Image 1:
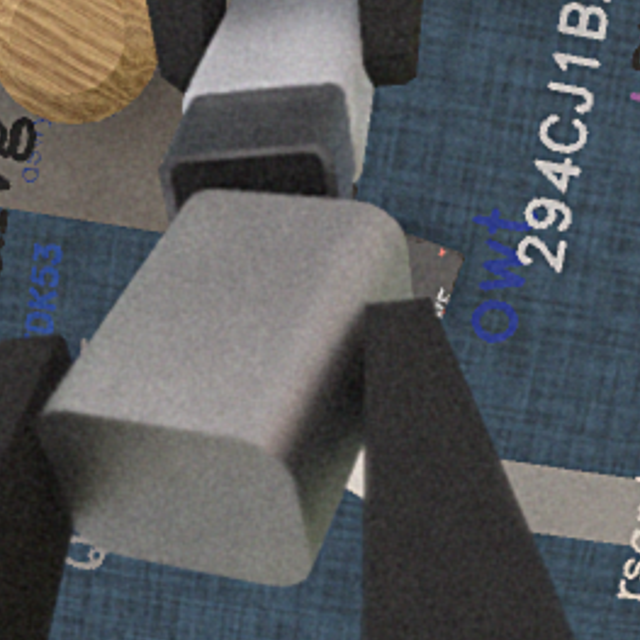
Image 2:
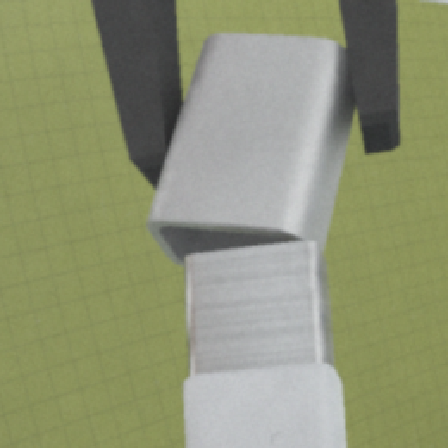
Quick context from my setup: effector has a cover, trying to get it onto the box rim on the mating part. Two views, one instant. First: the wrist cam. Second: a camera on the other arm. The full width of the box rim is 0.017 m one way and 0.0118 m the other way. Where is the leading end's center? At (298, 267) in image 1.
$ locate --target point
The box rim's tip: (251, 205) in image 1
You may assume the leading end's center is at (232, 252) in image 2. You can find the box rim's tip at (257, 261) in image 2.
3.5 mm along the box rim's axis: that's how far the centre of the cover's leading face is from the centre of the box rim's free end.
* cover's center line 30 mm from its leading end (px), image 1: (173, 495)
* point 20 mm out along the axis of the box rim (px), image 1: (218, 317)
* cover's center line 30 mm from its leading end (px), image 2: (280, 73)
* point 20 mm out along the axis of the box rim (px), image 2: (250, 123)
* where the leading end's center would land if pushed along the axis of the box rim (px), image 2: (233, 277)
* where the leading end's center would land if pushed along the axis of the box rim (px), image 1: (302, 249)

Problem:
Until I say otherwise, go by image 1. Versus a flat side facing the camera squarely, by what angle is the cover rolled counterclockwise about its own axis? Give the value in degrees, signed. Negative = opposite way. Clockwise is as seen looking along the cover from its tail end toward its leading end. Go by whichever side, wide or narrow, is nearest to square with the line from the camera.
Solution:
30.4

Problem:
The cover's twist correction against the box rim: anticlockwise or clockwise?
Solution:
The twist correction is anticlockwise.

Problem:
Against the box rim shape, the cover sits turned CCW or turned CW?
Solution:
CW

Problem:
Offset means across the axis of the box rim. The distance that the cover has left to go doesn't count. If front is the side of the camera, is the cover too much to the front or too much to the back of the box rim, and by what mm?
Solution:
Too much to the back, 3.4 mm.

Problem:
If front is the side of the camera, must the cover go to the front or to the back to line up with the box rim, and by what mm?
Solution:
To the front, 3.4 mm.

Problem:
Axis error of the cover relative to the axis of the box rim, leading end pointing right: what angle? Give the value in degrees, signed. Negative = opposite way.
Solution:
11.2

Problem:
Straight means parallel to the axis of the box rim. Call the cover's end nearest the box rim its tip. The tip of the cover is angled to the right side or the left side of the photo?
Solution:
It is angled to the right side.

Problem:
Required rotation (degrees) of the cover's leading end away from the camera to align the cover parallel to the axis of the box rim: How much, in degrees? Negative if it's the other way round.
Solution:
11.3

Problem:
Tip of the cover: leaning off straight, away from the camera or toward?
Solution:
Toward
